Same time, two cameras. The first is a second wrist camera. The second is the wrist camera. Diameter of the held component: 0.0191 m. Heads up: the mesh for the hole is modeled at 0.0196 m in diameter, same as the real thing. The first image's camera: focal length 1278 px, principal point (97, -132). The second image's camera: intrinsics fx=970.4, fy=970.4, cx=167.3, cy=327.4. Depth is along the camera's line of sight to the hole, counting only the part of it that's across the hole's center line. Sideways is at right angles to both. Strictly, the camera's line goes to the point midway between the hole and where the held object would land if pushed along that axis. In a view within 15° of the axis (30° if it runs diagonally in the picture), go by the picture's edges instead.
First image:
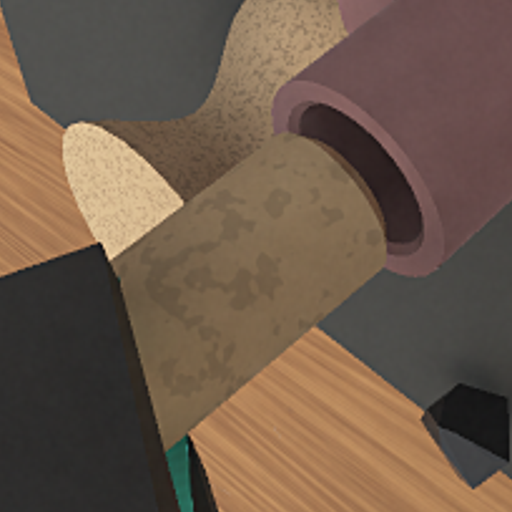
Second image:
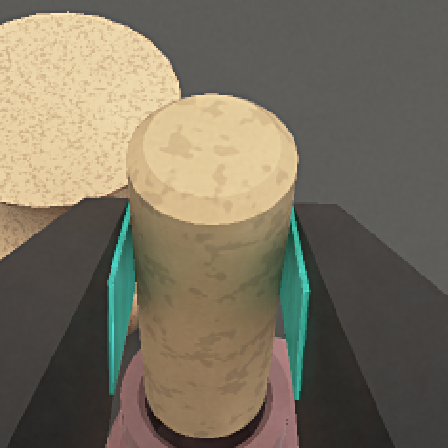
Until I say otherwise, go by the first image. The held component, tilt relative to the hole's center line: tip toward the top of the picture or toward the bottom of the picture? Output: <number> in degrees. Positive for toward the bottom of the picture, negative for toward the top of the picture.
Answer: 1.3
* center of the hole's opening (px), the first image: (352, 178)
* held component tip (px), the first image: (338, 192)
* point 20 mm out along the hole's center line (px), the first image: (232, 280)
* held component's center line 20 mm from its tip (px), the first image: (211, 293)
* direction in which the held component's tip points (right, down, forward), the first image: [0.79, -0.46, 0.40]
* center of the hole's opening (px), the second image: (205, 395)
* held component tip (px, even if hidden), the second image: (205, 389)
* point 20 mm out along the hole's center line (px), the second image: (207, 334)
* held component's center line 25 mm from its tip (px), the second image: (207, 301)
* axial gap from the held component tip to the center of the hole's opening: 2.7 mm
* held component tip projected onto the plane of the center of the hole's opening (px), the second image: (204, 396)
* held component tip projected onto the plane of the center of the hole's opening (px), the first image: (354, 179)
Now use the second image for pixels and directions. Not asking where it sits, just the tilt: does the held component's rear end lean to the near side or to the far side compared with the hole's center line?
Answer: far side
